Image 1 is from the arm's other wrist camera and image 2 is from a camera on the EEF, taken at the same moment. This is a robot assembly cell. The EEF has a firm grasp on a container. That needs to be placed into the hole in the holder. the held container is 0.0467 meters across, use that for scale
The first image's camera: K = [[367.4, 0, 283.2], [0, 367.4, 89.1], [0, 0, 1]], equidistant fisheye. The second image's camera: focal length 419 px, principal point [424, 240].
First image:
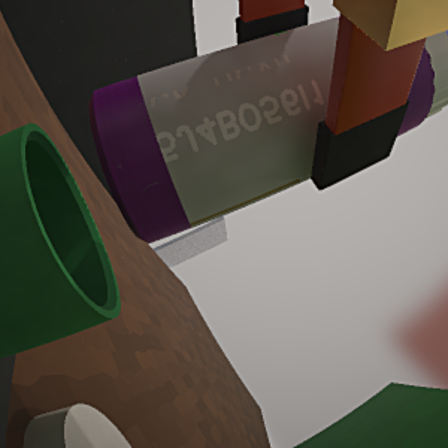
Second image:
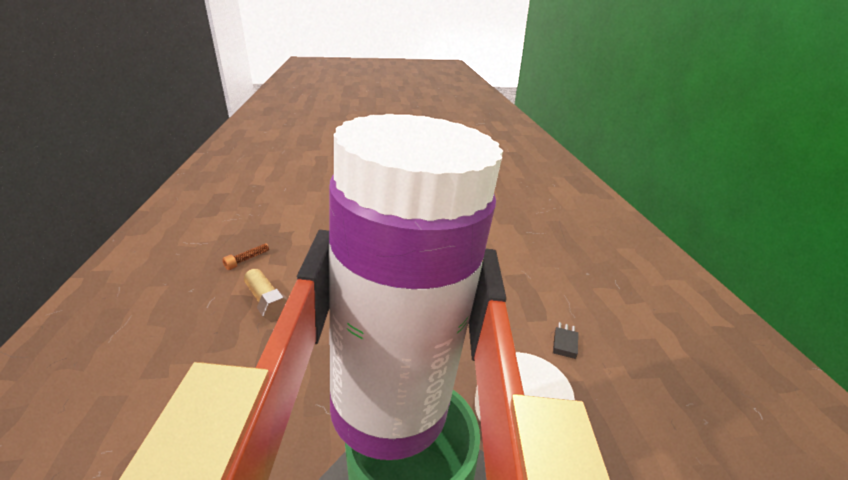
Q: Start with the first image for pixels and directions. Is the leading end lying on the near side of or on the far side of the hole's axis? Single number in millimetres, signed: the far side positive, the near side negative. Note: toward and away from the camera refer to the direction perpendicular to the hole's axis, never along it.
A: 5.2

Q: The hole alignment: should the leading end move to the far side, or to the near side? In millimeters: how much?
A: 5.2 mm to the near side

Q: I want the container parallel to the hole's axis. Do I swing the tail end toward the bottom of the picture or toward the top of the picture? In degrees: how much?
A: 4° up

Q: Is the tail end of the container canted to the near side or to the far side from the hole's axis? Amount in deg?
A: 3° to the near side

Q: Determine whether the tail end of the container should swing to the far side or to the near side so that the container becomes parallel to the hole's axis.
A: far side

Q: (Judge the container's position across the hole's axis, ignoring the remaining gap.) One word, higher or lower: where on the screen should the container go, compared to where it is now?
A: lower

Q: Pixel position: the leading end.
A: [115, 169]

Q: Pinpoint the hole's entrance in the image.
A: [72, 220]

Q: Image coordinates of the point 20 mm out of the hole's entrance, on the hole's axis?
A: [135, 193]

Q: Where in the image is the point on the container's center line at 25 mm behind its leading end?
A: [194, 141]

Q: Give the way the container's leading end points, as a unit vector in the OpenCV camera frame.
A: [-0.88, 0.31, -0.35]

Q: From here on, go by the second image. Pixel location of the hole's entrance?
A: [412, 430]

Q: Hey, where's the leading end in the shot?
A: [389, 406]

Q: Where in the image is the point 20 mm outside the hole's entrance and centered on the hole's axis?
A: [413, 400]

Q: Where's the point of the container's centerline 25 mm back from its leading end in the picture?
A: [393, 364]

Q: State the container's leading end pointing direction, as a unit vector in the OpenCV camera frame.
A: [-0.12, 0.84, 0.53]

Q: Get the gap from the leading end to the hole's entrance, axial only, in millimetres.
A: 17.1

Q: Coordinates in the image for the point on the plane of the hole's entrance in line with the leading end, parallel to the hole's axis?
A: [389, 432]

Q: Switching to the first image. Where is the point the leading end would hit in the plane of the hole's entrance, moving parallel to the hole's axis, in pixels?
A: [64, 190]

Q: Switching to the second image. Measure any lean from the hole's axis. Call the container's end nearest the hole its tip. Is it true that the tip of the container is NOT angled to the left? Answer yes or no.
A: no

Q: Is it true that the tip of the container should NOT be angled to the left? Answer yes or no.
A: yes
